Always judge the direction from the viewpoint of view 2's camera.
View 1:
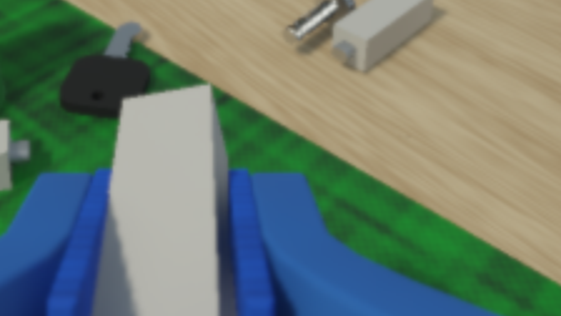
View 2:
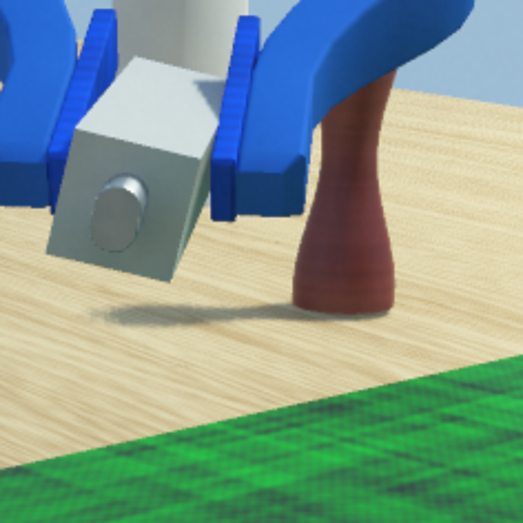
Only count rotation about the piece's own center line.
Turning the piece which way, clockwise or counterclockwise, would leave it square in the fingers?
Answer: counterclockwise
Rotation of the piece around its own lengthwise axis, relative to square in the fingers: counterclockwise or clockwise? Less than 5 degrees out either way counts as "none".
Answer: clockwise
